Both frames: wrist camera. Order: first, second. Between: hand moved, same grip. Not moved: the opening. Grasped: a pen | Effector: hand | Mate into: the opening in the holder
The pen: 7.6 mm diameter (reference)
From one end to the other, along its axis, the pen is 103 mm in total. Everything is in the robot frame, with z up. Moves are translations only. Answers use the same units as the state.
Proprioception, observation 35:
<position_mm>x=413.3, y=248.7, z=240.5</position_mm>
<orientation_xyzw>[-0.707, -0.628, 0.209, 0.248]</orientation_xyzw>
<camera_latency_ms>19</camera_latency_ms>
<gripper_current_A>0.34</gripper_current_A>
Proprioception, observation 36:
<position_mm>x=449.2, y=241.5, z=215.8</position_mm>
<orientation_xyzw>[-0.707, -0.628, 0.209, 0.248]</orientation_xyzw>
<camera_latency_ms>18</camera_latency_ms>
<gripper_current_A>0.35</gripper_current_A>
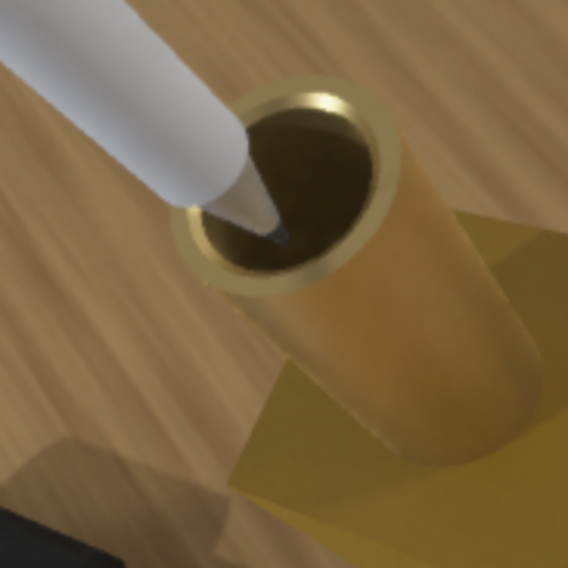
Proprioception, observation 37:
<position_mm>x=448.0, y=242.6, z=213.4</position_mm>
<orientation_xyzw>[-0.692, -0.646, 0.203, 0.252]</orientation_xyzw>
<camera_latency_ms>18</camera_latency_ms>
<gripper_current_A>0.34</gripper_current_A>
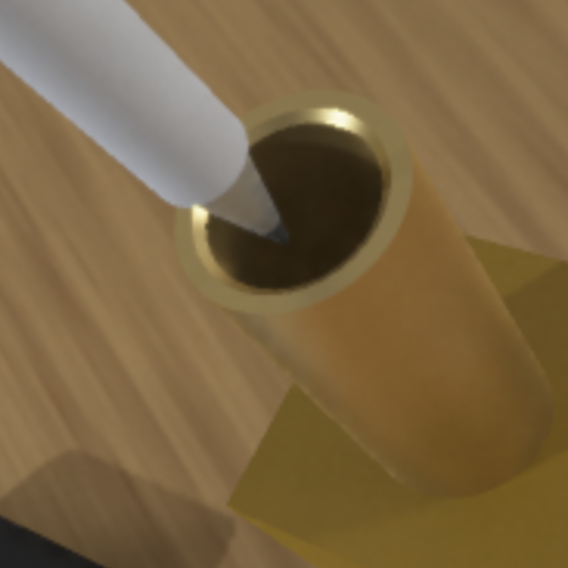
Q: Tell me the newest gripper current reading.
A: 0.34 A
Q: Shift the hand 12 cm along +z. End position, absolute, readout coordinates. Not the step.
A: x=448.0, y=242.6, z=333.4
